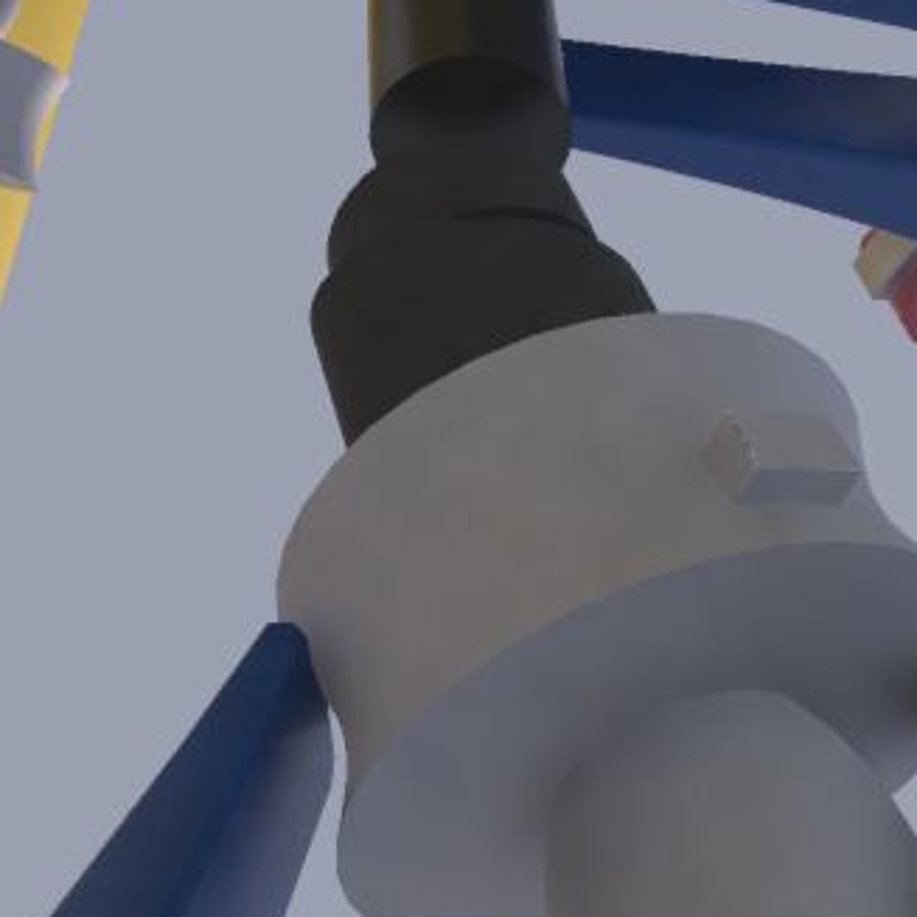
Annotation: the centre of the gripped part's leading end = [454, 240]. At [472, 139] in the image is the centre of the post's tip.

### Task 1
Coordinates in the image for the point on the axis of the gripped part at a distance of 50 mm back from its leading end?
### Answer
[607, 601]

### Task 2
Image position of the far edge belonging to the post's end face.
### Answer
[477, 213]

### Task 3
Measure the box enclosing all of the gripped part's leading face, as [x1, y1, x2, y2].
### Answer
[327, 130, 576, 337]

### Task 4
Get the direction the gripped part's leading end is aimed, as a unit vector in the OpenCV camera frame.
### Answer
[-0.35, -0.70, 0.62]

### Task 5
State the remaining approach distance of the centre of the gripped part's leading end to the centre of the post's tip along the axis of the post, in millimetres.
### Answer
16.4 mm

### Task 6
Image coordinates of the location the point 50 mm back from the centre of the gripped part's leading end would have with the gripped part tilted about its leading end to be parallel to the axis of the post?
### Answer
[481, 652]

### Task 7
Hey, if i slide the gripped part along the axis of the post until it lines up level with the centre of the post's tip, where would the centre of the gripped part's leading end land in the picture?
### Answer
[448, 138]

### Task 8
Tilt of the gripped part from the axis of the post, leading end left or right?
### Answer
Left

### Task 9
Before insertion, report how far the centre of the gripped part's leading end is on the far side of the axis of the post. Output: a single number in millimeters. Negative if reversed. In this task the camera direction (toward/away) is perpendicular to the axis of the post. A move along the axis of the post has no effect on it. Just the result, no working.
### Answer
-0.3

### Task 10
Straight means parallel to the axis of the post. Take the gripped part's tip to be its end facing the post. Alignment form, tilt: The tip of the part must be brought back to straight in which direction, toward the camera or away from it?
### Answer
The tip must be brought back 5° toward the camera.

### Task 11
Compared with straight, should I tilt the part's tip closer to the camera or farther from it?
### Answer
Closer to the camera.
